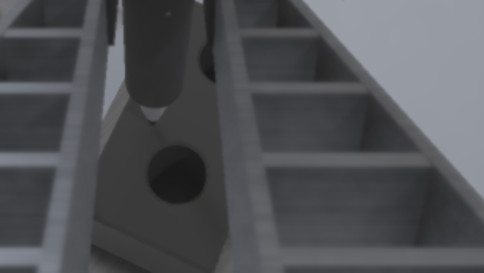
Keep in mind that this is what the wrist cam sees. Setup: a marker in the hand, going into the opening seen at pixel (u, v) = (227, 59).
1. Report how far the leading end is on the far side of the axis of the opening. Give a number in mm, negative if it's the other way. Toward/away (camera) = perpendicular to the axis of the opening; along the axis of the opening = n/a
-20.5
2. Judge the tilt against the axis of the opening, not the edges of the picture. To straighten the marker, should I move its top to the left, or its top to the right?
Top to the left
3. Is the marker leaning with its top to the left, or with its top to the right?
Top to the right
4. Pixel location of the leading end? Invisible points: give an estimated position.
[152, 123]
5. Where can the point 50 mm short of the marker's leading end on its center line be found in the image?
[156, 38]
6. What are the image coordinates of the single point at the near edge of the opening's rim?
[225, 84]
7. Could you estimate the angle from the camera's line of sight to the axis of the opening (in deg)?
26°
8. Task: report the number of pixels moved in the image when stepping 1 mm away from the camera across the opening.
3.3
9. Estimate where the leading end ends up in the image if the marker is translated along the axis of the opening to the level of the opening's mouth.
[152, 124]
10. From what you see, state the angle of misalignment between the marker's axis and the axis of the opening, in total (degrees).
2°
